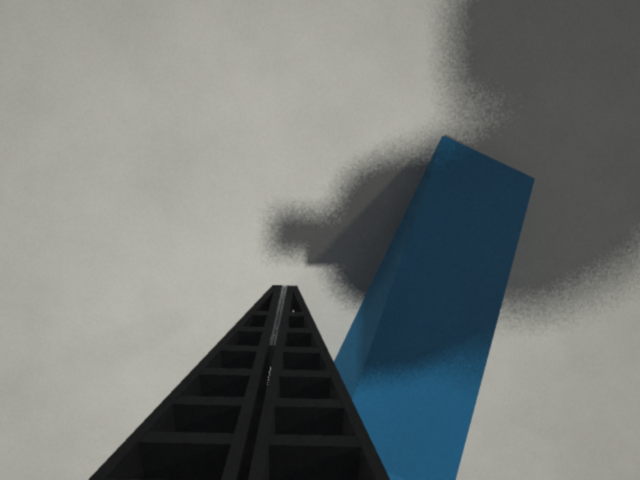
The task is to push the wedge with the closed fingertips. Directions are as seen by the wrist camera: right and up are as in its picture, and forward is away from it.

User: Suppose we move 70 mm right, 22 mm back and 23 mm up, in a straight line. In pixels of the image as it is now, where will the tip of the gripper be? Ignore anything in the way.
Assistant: (522, 225)

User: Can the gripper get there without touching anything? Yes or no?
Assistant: Yes

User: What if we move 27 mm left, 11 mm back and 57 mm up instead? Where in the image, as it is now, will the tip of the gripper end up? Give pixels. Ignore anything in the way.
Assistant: (196, 117)

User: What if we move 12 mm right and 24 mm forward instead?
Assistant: (319, 285)
